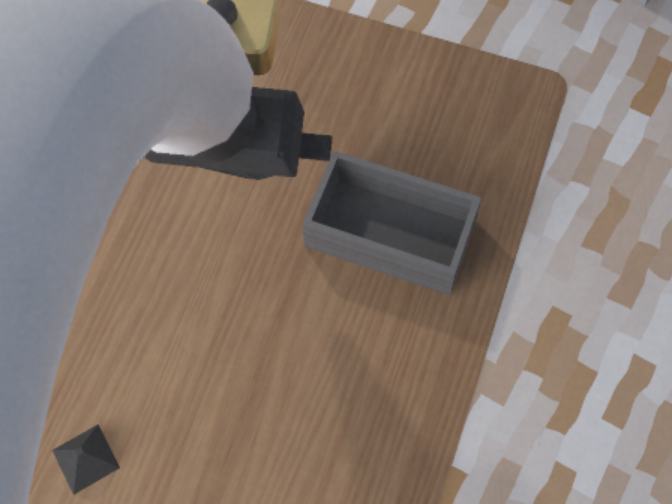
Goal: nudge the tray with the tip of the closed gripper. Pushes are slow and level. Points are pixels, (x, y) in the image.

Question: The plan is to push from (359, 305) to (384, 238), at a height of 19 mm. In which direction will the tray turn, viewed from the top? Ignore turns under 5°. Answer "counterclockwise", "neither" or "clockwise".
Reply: neither
